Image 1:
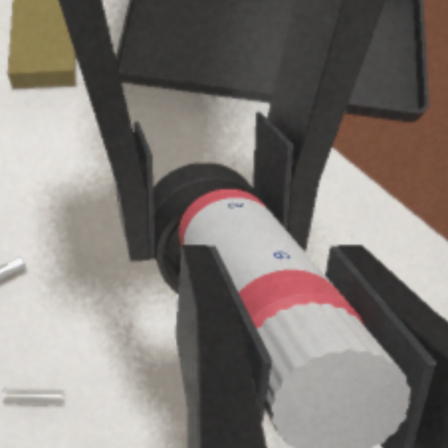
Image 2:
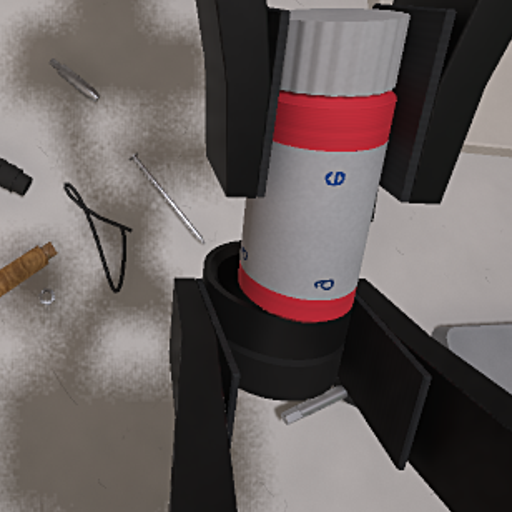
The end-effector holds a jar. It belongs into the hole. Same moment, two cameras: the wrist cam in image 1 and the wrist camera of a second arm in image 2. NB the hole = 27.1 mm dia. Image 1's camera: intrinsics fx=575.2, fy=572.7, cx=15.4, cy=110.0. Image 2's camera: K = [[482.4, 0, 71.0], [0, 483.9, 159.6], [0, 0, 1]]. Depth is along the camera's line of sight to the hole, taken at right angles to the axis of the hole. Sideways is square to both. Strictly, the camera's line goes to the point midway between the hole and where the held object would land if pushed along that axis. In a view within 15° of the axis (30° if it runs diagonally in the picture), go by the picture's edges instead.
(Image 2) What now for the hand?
Swing the jar's rear end 3° to the far side, pivoting on its leading end. Move the jar 4.1 mm left and 8.4 mm to the far side. Then guide it straight in.
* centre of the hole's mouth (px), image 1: (220, 253)
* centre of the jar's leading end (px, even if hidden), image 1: (221, 226)
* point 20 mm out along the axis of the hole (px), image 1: (244, 301)
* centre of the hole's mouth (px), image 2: (275, 274)
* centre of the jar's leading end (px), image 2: (292, 292)
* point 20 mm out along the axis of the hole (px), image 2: (287, 199)
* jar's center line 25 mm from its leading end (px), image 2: (307, 192)
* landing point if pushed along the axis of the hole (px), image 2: (291, 297)
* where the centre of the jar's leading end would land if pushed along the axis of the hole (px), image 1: (220, 223)
